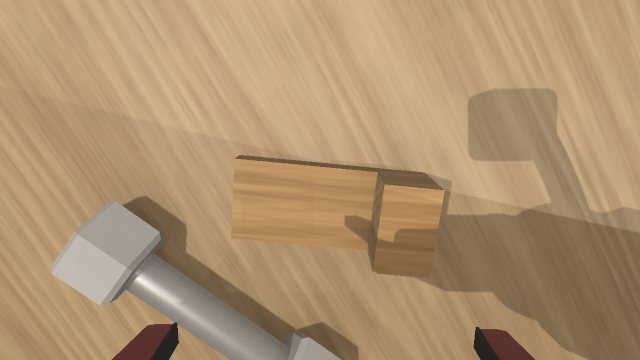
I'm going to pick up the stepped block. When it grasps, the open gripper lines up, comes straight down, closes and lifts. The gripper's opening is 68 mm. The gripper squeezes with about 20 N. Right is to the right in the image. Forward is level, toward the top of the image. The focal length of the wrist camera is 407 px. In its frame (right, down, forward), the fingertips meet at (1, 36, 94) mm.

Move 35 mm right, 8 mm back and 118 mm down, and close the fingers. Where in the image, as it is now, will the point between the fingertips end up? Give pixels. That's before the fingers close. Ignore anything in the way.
(393, 212)

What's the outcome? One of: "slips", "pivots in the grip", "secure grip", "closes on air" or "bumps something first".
secure grip

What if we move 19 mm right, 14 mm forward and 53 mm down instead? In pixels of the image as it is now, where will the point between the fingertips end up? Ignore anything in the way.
(381, 208)

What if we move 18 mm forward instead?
(325, 260)

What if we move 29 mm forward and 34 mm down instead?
(326, 179)

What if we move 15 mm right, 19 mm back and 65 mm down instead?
(363, 279)
